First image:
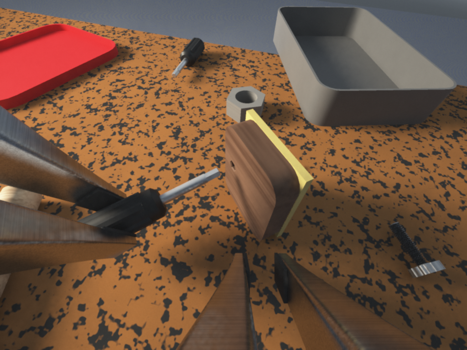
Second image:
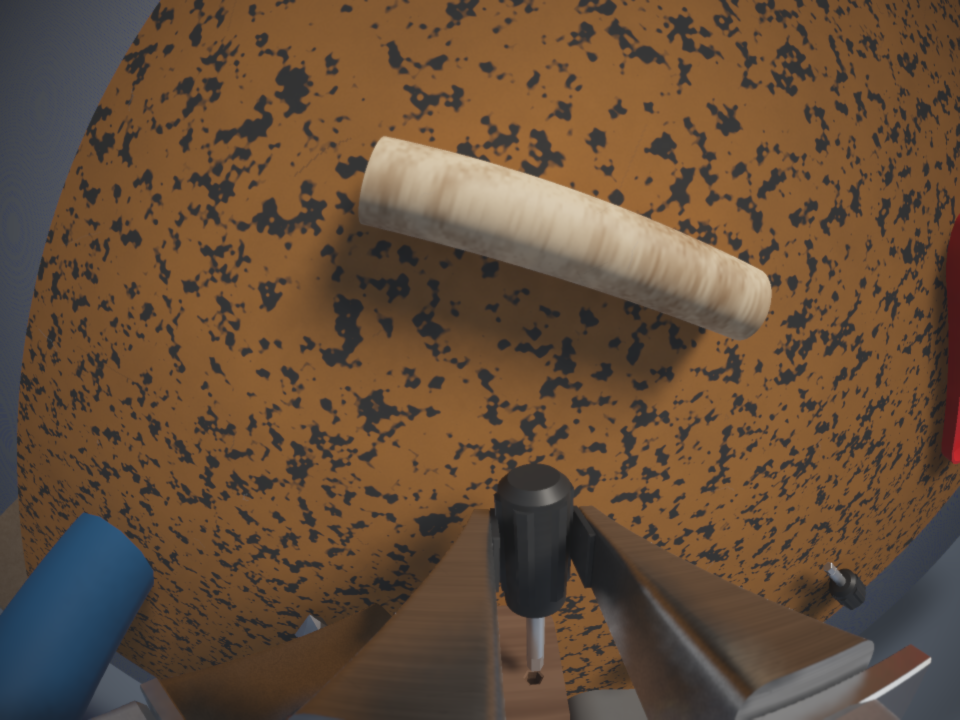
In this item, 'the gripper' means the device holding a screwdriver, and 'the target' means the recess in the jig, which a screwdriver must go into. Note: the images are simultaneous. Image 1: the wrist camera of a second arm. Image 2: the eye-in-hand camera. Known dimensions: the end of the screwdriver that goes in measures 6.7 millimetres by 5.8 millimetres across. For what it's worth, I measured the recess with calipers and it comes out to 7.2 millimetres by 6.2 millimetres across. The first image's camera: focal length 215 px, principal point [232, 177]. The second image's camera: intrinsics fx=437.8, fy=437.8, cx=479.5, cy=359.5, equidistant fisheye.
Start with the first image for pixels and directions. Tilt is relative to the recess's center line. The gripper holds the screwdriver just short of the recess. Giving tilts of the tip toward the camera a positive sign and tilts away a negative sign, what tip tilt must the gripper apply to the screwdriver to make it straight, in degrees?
-4°

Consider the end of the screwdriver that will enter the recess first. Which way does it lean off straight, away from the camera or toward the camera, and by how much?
Toward the camera, 4°

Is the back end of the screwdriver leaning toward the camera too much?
No

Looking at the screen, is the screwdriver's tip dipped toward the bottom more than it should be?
No

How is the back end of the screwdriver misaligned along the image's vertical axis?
Tilted down

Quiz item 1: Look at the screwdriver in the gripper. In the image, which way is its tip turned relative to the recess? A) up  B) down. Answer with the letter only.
A
